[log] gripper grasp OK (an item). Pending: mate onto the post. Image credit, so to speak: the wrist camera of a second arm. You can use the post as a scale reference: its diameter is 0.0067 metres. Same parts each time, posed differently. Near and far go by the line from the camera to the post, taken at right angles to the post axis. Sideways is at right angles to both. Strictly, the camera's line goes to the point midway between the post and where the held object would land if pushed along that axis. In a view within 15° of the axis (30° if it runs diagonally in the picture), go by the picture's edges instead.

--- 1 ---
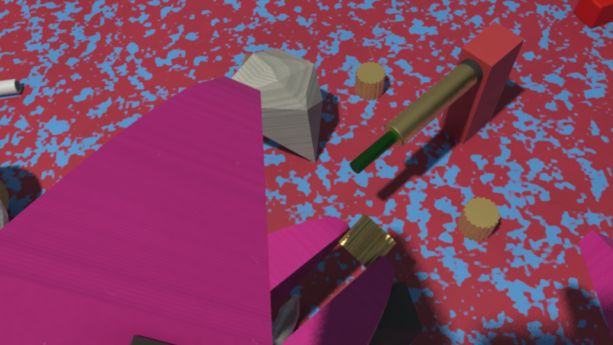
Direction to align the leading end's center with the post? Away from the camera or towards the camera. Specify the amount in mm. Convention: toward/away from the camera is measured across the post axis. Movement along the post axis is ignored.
Away, 10 mm

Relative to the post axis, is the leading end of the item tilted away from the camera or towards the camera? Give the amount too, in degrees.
Towards, 19°
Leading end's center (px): [380, 228]
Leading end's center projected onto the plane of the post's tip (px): [401, 208]
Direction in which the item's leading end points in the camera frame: [0.68, -0.73, 0.02]

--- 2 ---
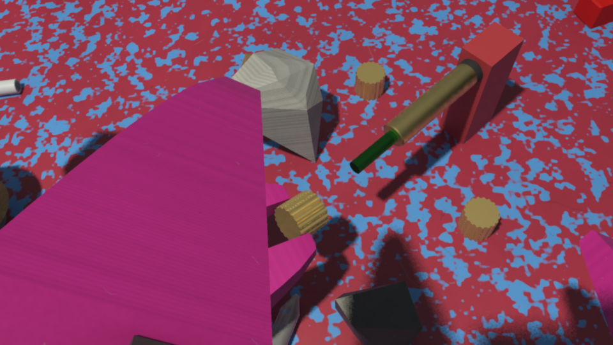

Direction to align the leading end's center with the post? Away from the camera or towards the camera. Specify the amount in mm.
Towards, 6 mm

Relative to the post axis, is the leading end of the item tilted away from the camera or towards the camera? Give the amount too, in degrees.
Away, 12°
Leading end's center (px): [314, 207]
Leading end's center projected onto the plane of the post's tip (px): [353, 174]
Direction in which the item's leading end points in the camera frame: [0.74, -0.43, 0.51]
